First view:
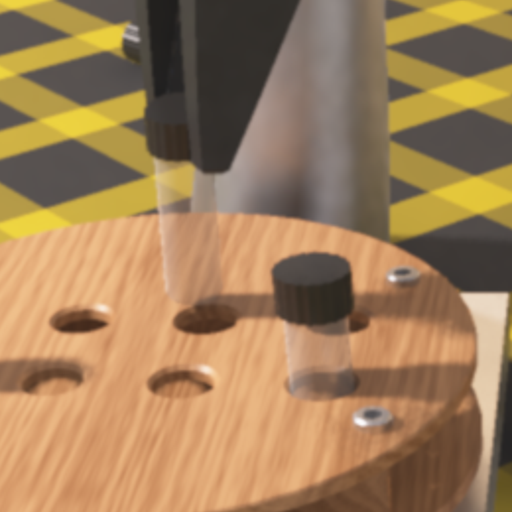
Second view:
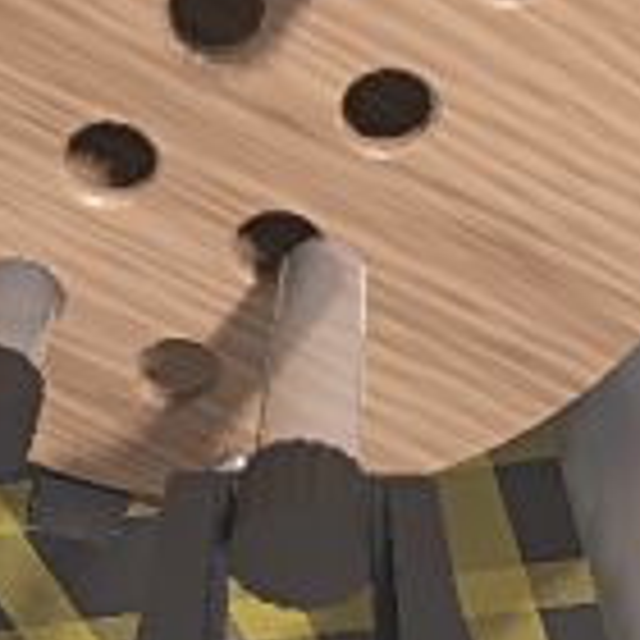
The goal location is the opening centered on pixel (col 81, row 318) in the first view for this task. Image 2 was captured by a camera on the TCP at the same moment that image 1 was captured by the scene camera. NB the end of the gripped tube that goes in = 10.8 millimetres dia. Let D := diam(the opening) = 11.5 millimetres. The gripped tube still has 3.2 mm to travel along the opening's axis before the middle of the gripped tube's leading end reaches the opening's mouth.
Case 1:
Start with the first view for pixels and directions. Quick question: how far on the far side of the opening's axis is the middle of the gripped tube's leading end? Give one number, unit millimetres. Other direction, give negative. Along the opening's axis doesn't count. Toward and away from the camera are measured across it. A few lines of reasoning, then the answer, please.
The first view: tip at (194, 292), opening at (81, 318)
The second view: tip at (324, 270), opening at (387, 113)
Let g be the gap along the axis, d the offset away from the first view's camera, and s the offset to the right in the first view
s ≈ 22.3 mm
In the first view it looks 2.3 mm out along the axis: 0.9 g + 0.44 d - 0.01 s = 2.3
In the second view it looks -11.6 mm across the axis (right is positive): 0.87 d - 0.5 s = -11.6
Solving: g = 3.1 mm, d = -0.5 mm
Answer: -0.5
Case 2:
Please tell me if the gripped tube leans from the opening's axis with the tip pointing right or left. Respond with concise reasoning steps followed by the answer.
Tip at (194, 292)
30 mm back along its center line: (183, 156)
If it were straight, that would be at (177, 150)
The difference has a component of 4.9 px right
At about 5.41 px/mm, that's 4.9 / 5.41 = 0.9 mm
Its tail end leans asin(0.9 / 30) = 2° that way, so its tip points left
Answer: Left
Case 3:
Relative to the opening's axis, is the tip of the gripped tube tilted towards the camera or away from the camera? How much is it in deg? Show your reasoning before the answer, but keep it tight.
If it were straight, the gripped tube would be seen about 64° from end-on
It's seen about 58° from end-on
Its tail end leans 64 - 58 = 6° towards the camera, so its tip points away from the camera
Answer: 6 degrees away
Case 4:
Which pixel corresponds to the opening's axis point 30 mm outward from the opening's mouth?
(61, 180)
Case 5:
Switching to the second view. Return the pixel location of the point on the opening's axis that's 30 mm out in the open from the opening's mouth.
(420, 280)
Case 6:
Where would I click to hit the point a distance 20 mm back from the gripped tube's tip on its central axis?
(313, 391)
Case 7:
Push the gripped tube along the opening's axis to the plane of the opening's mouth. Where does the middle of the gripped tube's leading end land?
(323, 253)
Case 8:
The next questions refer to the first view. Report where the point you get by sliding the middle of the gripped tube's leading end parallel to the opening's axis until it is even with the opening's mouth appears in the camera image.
(196, 306)
